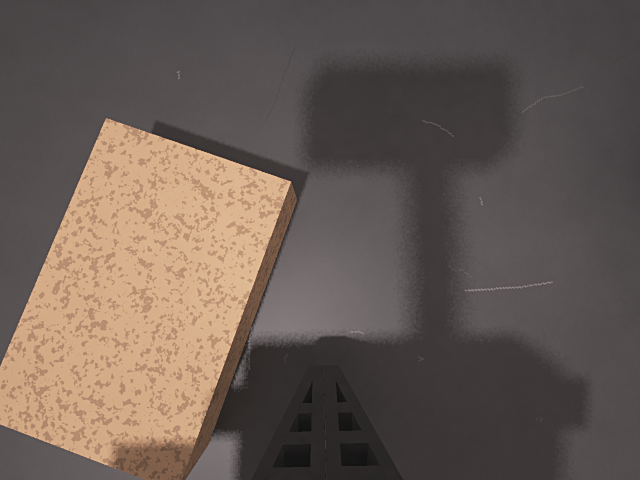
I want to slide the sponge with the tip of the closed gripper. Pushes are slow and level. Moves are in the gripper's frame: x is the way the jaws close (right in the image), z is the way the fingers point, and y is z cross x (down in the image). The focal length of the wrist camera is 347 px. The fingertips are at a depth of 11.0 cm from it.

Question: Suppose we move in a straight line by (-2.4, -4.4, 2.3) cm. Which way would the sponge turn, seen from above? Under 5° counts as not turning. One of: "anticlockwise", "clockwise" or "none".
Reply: anticlockwise
